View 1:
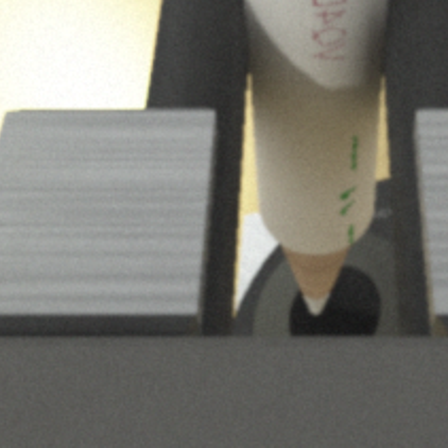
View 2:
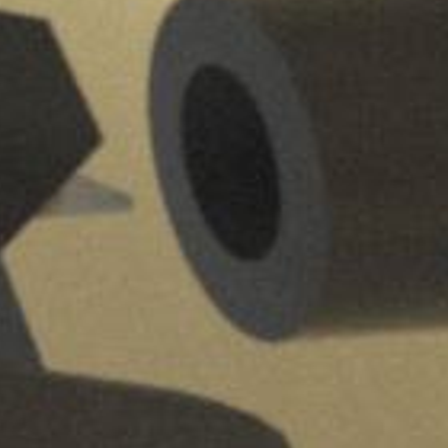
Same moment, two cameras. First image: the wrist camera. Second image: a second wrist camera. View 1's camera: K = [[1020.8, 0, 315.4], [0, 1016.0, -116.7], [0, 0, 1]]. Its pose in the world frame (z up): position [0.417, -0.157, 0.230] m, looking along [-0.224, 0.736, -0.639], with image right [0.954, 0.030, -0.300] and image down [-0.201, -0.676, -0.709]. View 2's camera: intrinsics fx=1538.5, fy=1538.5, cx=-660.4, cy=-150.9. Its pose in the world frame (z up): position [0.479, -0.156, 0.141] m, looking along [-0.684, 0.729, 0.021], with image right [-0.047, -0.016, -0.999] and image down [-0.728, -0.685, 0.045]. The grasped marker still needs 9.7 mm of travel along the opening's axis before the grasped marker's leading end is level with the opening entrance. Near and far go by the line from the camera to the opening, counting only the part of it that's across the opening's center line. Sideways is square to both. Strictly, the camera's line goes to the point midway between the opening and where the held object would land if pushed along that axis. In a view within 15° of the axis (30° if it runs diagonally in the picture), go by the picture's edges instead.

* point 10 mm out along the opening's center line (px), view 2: (104, 171)
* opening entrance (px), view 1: (334, 313)
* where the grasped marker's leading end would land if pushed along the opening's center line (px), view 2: (249, 193)
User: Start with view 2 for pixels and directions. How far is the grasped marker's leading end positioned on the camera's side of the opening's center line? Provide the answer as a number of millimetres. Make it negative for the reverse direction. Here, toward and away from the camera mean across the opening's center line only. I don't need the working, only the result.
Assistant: +2.6
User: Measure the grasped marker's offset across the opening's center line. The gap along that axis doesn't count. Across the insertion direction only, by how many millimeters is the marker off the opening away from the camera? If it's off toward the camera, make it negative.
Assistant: -2.6 mm
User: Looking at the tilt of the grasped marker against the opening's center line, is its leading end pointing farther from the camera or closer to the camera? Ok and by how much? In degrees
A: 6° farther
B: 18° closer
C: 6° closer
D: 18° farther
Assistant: D
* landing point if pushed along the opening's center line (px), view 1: (337, 334)
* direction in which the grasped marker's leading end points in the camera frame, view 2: [0.97, 0.19, 0.17]
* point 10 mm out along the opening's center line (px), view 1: (311, 286)
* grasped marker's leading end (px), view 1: (315, 308)
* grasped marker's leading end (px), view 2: (127, 203)
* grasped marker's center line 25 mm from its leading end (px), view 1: (315, 223)
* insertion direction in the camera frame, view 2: [0.99, -0.10, -0.07]
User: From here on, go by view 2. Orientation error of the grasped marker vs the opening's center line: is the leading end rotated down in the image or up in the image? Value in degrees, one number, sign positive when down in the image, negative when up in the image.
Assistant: +13
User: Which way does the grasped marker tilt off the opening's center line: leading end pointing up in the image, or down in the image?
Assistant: down
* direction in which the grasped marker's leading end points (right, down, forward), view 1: [0.00, 0.75, 0.66]
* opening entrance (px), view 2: (227, 161)
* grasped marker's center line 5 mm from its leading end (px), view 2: (73, 194)
